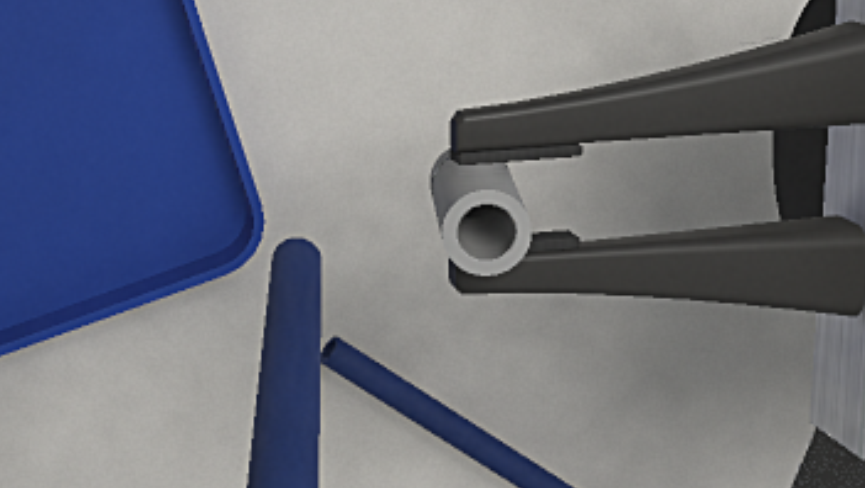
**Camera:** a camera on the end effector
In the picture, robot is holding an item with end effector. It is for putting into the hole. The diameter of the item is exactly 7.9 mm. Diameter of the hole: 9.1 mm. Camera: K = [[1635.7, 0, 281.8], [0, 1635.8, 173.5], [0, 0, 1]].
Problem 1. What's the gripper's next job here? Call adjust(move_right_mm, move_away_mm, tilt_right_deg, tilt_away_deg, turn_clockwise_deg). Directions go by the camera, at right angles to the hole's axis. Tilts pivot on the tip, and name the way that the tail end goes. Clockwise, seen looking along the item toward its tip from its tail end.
adjust(30.0, -0.8, 0, 0, 0)
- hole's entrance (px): [486, 233]
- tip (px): [296, 261]
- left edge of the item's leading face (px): [271, 264]
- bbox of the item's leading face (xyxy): [271, 237, 321, 285]
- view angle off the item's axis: 18°
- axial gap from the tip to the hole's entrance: 0.0 cm
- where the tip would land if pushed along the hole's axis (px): [296, 261]
